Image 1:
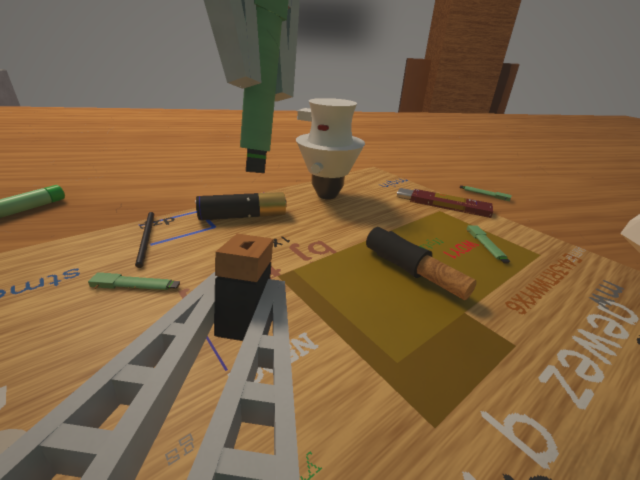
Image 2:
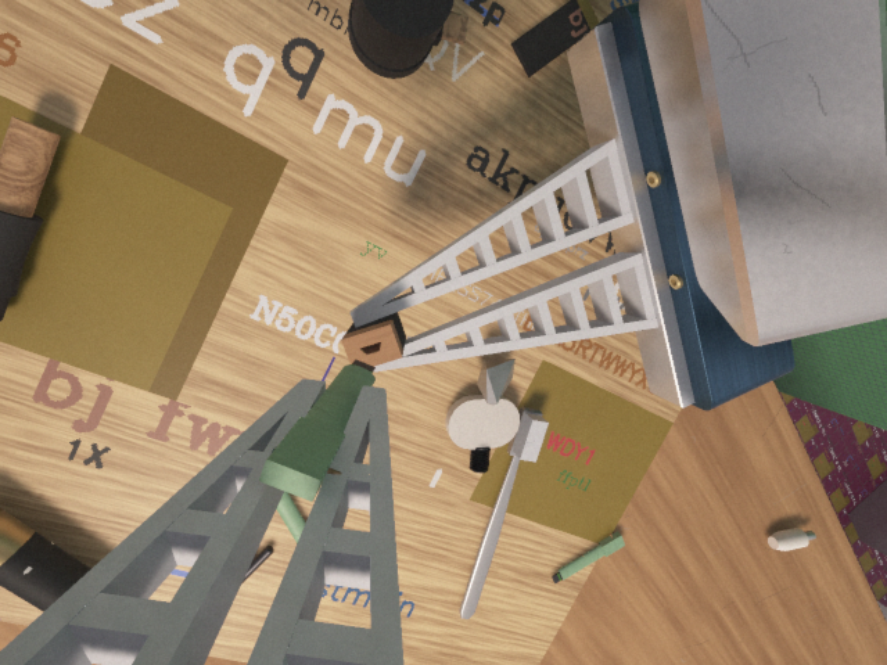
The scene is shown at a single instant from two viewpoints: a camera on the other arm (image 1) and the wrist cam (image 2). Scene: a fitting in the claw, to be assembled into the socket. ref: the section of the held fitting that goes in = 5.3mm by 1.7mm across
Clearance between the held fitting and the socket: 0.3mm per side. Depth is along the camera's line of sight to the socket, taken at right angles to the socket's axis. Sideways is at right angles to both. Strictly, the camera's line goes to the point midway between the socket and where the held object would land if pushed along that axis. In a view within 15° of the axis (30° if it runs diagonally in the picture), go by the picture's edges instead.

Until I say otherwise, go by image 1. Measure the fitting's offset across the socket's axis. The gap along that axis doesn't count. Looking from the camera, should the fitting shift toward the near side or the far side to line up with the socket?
Far side
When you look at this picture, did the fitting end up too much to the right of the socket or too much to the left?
right
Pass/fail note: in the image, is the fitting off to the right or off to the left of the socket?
Off to the right
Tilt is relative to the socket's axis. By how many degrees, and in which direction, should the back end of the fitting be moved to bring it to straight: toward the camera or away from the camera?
5.2°, toward the camera
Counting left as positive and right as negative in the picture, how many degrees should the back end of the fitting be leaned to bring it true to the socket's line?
1.7°
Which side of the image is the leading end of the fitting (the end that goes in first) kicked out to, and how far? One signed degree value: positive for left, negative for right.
1.7°
